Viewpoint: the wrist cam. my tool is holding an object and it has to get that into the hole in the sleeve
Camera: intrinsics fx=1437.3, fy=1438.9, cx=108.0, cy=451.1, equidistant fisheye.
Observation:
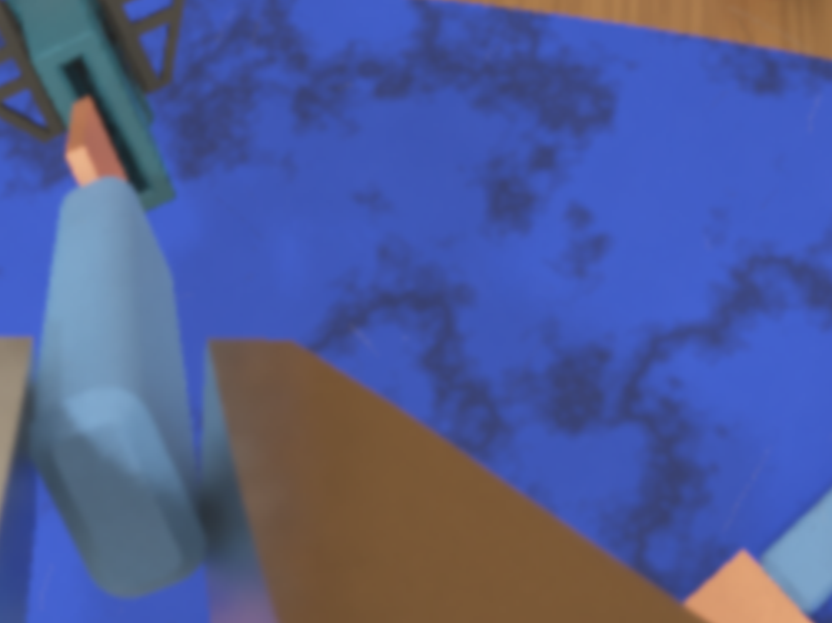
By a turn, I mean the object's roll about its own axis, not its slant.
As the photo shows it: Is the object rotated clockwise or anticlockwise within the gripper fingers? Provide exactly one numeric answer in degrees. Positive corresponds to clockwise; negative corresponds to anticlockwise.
-24
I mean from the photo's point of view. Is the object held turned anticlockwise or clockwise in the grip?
anticlockwise
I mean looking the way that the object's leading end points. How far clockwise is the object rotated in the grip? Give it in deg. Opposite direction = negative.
-24
